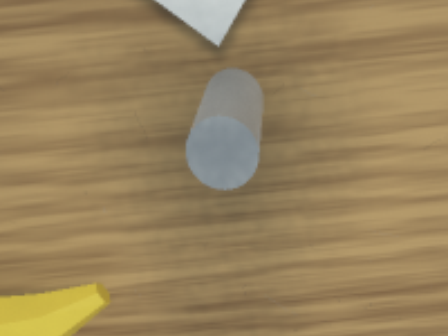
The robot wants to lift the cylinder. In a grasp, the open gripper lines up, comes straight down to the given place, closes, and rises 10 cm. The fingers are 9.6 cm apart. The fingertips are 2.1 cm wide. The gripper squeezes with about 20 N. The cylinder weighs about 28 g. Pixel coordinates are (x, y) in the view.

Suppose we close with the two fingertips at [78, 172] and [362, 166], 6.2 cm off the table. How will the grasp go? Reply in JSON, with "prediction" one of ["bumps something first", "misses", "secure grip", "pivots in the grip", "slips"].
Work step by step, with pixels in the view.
Way in: clear.
The fingers overlap it by 1.0 cm from their tips.
Width at the pads: 2.2 cm
Once gripped, the pads press on it head-on.
Weight: about 28 g
Center of mass: [228, 123], 0.5 cm horizontally from the middle of where it's gripped
The pads can hold that.
Answer: {"prediction": "secure grip"}
